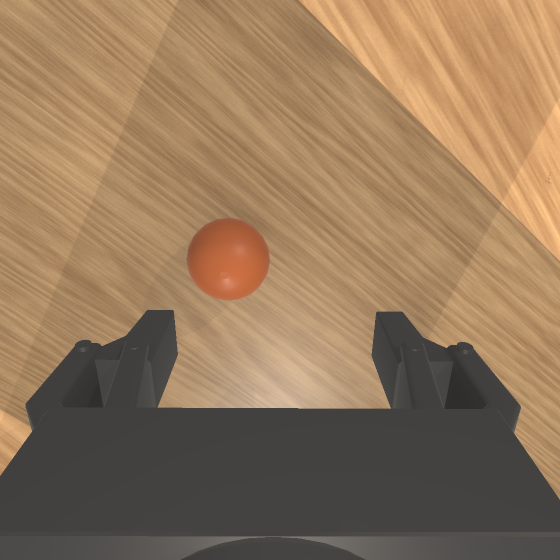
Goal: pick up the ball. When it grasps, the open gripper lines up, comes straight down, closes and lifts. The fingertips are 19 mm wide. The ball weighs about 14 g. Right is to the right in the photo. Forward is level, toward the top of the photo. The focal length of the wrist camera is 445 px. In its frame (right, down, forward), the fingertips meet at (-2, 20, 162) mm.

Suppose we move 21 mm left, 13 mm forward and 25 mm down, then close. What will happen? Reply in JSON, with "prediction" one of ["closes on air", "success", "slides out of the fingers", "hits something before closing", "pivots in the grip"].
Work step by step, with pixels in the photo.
Open fingertips: (133, 274) and (311, 275)
Their height above the table: 33 mm
Way in: clear.
The fingers overlap it by 3 mm from their tips.
They meet a corner or a slope.
That's too steep for friction to hold.
Answer: {"prediction": "slides out of the fingers"}

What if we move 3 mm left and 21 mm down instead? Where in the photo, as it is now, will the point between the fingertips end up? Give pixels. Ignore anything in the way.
(268, 307)

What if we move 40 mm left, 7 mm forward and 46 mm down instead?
(187, 269)

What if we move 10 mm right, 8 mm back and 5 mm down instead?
(301, 344)
